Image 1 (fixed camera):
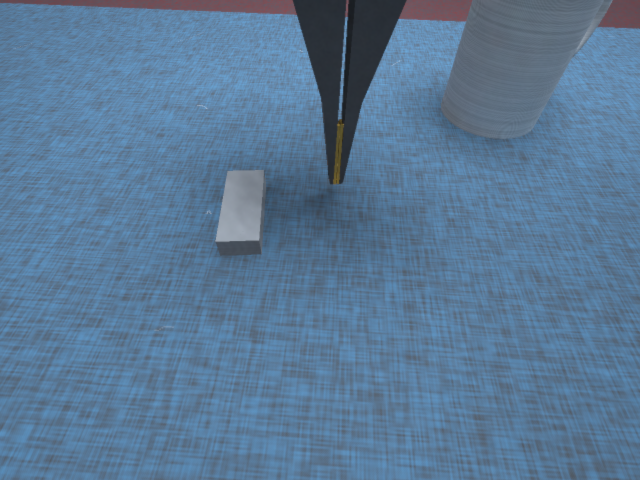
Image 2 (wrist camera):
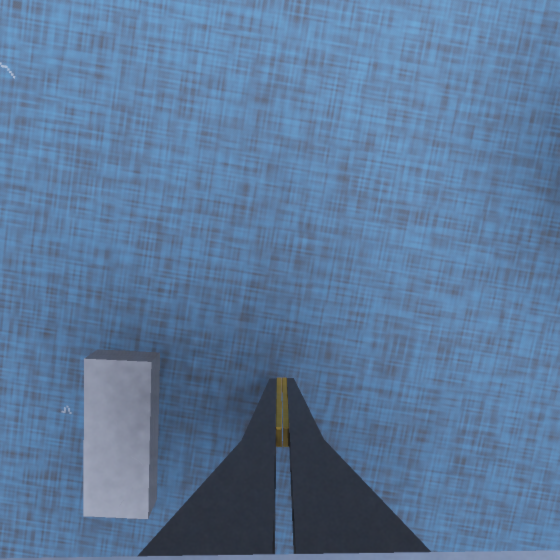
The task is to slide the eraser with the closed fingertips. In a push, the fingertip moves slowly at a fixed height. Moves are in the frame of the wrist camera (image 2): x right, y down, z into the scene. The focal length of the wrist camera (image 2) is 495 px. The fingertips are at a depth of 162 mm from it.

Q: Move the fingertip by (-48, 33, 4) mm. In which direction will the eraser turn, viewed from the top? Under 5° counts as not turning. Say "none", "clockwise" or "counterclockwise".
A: clockwise

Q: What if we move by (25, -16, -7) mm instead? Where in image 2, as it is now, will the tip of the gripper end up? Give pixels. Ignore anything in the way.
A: (360, 338)
